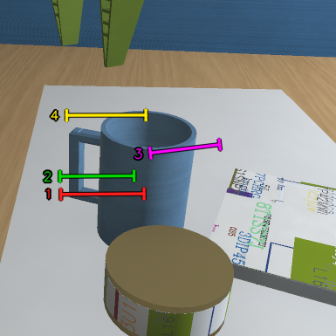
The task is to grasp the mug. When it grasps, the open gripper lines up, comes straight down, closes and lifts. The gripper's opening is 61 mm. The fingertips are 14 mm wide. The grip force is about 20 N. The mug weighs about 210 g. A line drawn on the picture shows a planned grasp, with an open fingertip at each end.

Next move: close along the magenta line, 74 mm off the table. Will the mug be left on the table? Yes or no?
No
